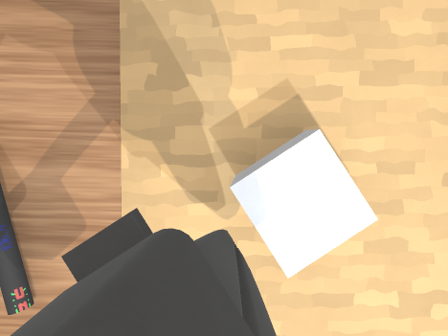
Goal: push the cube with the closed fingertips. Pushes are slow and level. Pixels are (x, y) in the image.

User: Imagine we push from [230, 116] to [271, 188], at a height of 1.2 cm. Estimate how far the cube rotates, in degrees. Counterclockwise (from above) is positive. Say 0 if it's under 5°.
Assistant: 15
